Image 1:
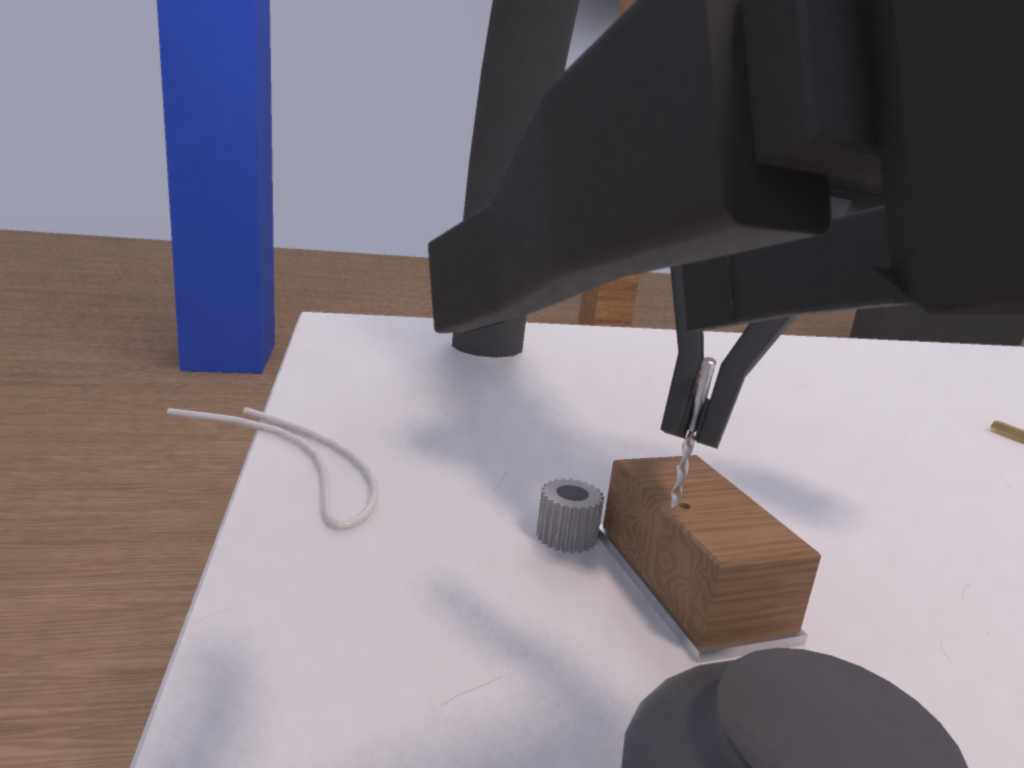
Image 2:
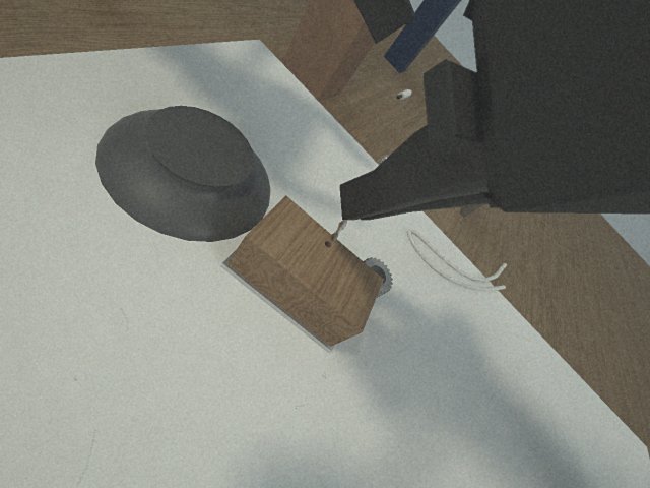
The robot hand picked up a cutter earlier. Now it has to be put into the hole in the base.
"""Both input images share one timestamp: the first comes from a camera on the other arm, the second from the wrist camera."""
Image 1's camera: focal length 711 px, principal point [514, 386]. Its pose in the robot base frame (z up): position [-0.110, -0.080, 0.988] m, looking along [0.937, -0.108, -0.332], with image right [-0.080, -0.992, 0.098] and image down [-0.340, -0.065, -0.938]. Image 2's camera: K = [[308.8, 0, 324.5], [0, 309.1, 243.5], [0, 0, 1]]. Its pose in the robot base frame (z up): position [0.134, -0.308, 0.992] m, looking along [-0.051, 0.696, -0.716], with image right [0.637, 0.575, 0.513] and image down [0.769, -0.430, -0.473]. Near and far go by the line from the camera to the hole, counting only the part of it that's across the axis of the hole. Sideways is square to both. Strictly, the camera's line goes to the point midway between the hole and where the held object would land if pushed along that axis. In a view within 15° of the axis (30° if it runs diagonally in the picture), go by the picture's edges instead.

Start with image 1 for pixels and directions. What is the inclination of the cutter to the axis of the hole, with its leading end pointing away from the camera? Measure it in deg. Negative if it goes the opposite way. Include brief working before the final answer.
If it were straight, the cutter would be seen about 63° from end-on
It's seen about 54° from end-on
Its rear end leans 63 - 54 = 9° towards the camera, so its leading end points away from the camera
=> +9
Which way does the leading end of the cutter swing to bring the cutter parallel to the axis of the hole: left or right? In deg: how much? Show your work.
Leading end at [672, 505]
50 mm back along its center line: [701, 392]
If it were straight, that would be at [696, 383]
The difference has a component of 6.8 px right
At about 2.9 px/mm, that's 6.8 / 2.9 = 2.3 mm
Its rear end leans asin(2.3 / 50) = 3° that way, so its leading end points left
=> right, 3 deg
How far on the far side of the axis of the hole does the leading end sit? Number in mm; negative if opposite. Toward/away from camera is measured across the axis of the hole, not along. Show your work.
Image 1: leading end at [672, 505], hole at [684, 505]
Image 2: leading end at [332, 239], hole at [328, 244]
Let g be the gap along the axis, d the offset away from image 1's camera, and s the offset to the right in image 1
s ≈ -4.3 mm
In image 1 it looks -0.8 mm out along the axis: 0.89 g + 0.45 d = -0.8
In image 2 it looks -0.7 mm across the axis (down is positive): 0.9 d - 0.43 s = -0.7
Solving: g = 0.5 mm, d = -2.8 mm
=> -2.8
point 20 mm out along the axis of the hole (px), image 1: [693, 459]
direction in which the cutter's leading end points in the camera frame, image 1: [-0.09, 0.87, 0.49]
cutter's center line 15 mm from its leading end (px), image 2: [343, 223]
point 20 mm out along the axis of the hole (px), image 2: [346, 227]
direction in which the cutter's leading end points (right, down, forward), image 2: [-0.41, 0.60, 0.69]
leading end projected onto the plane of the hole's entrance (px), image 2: [331, 239]
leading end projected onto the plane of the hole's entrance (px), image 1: [672, 506]
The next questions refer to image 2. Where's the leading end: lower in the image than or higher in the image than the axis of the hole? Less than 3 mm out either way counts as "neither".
neither
